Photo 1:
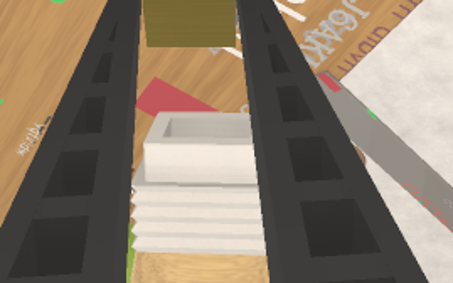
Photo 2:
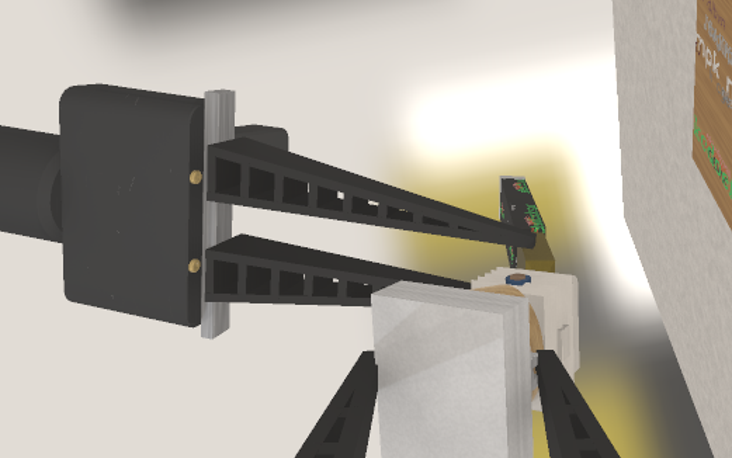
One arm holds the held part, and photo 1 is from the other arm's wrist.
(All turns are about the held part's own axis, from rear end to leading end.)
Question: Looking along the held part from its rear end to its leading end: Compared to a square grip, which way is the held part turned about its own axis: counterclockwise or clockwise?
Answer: Counterclockwise

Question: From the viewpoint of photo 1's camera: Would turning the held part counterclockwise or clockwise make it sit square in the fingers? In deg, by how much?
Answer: 3.6° counterclockwise

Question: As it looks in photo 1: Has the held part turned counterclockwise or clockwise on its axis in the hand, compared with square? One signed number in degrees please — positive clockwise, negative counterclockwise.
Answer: 3.6
